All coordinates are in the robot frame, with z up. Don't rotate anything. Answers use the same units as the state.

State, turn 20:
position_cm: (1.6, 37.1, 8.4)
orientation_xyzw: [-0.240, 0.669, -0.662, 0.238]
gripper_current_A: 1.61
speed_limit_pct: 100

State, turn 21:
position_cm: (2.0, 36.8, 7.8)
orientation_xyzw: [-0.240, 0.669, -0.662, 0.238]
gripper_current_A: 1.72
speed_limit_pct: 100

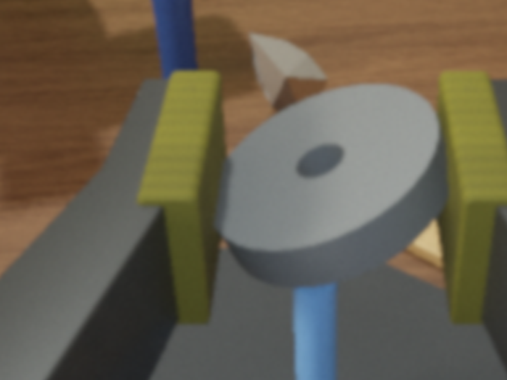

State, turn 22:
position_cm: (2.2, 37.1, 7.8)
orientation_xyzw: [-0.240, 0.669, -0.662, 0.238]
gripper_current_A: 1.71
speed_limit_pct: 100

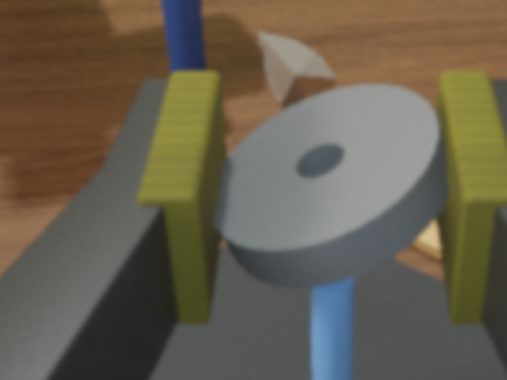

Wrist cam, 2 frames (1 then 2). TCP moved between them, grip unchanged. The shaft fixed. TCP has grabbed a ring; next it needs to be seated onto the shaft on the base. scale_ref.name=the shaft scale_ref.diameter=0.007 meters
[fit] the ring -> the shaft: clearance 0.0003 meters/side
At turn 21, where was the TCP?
(2.0, 36.8, 7.8)
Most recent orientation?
[-0.240, 0.669, -0.662, 0.238]
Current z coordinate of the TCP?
7.8
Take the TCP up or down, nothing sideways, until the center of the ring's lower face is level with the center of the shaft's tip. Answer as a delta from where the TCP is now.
(0.0, 0.0, -1.5)
